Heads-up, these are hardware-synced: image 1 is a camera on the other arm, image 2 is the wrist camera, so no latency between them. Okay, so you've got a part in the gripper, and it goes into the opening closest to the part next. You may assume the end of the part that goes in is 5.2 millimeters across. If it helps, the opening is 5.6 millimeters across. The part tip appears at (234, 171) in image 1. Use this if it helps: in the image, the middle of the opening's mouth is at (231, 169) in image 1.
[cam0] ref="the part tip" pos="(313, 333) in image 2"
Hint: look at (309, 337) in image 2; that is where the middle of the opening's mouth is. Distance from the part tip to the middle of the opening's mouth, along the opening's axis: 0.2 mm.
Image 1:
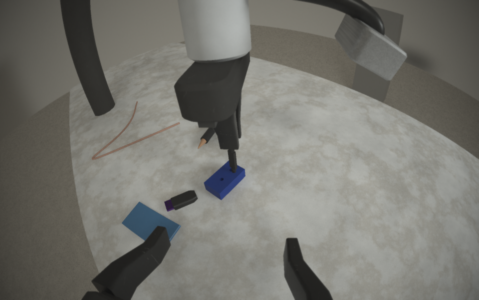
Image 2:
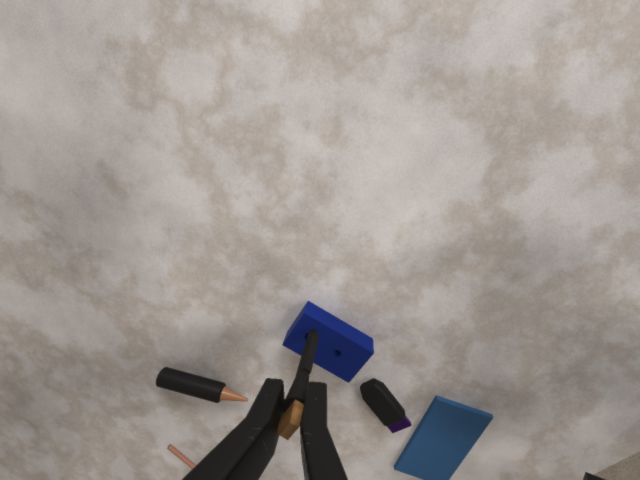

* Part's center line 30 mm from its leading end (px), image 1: (231, 153)
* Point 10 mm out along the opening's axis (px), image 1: (230, 164)
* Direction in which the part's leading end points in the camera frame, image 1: [0.06, 0.73, 0.68]
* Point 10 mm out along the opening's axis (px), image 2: (306, 348)
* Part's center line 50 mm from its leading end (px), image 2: (295, 403)
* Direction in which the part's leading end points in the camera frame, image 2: [0.12, -0.32, 0.94]
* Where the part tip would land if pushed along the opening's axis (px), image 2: (313, 332)
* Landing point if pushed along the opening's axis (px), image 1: (234, 171)
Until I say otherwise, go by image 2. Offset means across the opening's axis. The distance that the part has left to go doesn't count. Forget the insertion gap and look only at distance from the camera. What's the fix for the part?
Move it away from the camera.
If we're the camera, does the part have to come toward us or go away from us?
away from us
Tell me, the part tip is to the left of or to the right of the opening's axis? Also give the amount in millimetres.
Right, 2 mm
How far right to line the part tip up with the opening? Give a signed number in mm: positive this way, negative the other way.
-2
